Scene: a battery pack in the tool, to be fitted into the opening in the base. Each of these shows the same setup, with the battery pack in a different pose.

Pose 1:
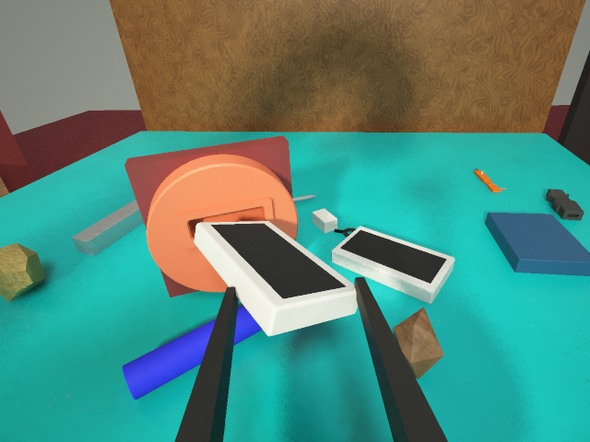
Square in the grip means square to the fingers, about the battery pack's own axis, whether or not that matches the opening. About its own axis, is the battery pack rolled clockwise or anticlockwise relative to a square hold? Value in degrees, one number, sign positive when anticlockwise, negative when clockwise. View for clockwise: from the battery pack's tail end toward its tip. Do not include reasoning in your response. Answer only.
-18
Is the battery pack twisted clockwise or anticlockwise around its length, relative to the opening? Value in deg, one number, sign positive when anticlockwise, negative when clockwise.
-19
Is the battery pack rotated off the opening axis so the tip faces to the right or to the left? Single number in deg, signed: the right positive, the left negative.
-18
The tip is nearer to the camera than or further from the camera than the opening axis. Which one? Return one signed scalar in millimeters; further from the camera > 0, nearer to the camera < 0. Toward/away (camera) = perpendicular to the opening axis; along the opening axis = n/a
-5
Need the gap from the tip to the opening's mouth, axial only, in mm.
19

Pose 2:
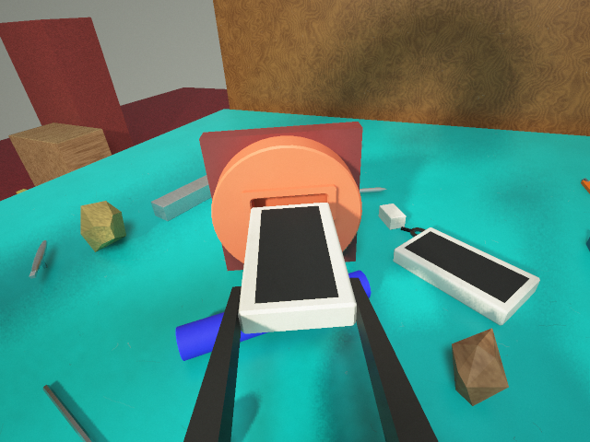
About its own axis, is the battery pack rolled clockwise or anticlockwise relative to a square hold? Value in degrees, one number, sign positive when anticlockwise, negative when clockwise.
0
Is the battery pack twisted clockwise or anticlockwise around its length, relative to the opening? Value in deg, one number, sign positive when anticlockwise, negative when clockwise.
0
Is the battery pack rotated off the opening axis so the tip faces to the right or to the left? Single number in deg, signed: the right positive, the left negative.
0
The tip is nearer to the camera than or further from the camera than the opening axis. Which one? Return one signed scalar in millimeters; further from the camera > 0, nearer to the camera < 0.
0
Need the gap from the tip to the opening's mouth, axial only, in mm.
9

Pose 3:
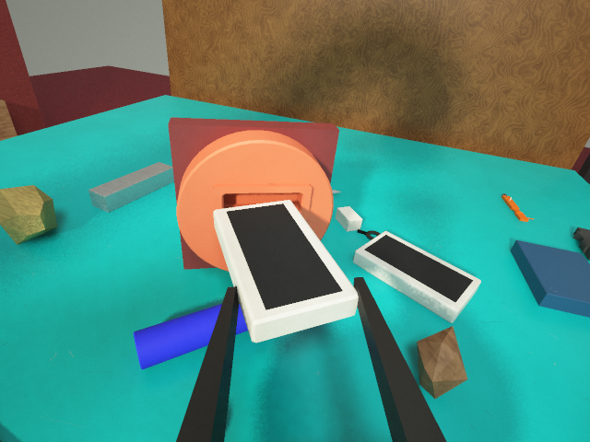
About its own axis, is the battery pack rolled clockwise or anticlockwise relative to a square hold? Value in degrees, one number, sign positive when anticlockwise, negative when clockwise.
-8
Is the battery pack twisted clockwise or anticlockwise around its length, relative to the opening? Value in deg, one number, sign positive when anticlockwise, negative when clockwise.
2
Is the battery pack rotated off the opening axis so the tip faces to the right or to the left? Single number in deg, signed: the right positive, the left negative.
-10
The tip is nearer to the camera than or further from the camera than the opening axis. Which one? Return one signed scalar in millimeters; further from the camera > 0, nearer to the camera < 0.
1
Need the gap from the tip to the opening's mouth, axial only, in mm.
6

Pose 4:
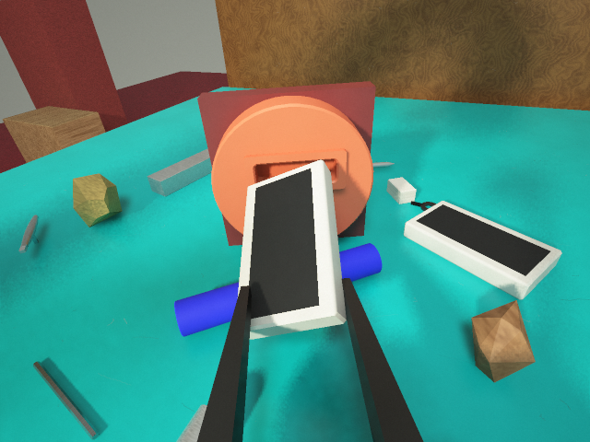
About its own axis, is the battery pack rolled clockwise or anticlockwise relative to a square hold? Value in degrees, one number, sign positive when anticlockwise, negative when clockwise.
25
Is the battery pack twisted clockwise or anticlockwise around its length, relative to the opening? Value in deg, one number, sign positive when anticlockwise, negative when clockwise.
25
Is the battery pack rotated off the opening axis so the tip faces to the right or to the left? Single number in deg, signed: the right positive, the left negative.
4
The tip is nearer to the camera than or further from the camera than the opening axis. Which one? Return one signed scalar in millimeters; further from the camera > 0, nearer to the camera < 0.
-2
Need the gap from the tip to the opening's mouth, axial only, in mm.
10

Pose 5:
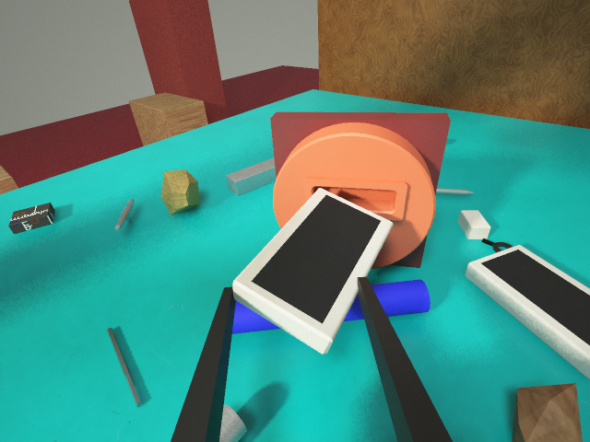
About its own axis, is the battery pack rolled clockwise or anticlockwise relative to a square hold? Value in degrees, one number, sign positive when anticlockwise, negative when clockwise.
-14
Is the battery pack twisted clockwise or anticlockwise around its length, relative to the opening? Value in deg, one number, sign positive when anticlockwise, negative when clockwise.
-15
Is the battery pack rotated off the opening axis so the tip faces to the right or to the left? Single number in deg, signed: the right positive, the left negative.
16
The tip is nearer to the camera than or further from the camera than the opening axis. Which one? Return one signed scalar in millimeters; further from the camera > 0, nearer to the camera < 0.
4
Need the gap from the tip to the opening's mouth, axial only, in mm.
7

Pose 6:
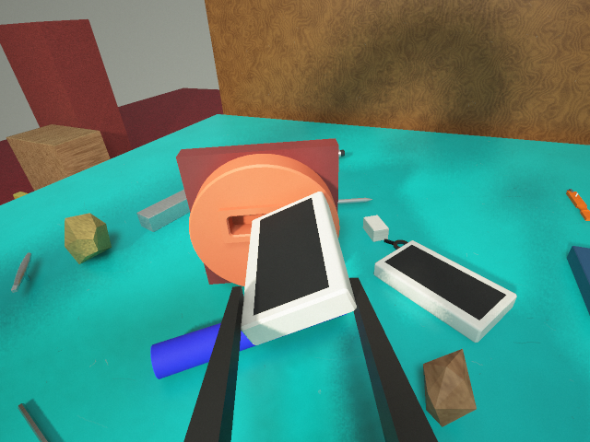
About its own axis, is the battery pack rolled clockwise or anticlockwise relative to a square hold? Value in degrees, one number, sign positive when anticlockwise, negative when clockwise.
22
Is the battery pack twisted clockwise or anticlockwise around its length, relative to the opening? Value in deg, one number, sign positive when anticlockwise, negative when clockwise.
22
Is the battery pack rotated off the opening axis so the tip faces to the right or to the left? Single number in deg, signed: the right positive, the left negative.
0
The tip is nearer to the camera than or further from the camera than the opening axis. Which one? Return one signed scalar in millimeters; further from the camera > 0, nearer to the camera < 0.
-11
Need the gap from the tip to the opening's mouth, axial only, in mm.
4
